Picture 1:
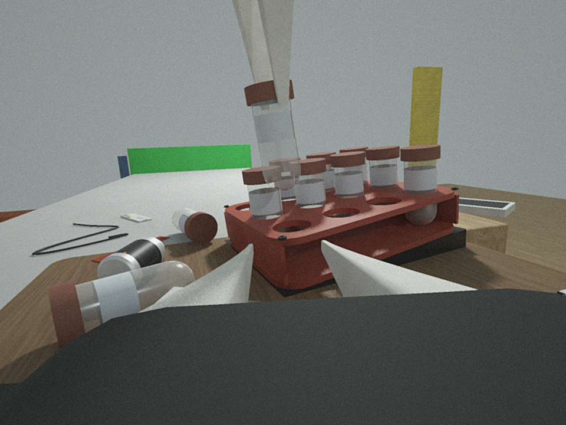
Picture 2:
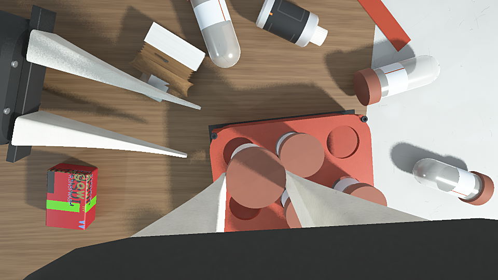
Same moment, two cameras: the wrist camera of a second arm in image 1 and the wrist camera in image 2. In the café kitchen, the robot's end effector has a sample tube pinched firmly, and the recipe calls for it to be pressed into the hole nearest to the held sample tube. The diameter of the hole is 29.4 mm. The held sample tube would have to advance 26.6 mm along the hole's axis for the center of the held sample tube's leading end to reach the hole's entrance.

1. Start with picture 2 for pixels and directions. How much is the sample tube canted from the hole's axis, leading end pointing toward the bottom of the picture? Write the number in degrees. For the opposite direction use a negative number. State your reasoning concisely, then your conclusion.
Leading end at (248, 159)
50 mm back along its center line: (253, 171)
If it were straight, that would be at (252, 174)
The difference has a component of 2.9 px toward the top of the picture
At about 1.59 px/mm, that's 2.9 / 1.59 = 1.8 mm
Its tail end leans asin(1.8 / 50) = 2° that way, so its leading end points toward the bottom of the picture
Final answer: 2
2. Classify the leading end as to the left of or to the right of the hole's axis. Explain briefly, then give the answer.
Leading end at (248, 159), hole at (240, 153)
Gap along the axis ≈ 26.6 mm
Pushed straight in, it lands at (246, 153)
Its miss has a component of 6.5 px right
Scale that way ≈ 1.16 px/mm
Offset = 6.5 / 1.16 = 5.6 mm
Final answer: Right
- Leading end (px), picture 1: (284, 189)
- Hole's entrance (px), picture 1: (291, 225)
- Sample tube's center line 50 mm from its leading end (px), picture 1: (273, 119)
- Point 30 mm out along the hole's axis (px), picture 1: (287, 186)
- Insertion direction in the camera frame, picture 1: [0.12, 0.96, 0.25]
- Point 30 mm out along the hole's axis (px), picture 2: (241, 160)
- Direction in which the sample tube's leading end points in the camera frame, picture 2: [-0.06, -0.08, 0.99]
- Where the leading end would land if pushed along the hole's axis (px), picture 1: (288, 224)
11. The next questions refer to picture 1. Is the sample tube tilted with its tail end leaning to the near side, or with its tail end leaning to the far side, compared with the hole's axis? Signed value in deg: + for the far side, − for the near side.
0
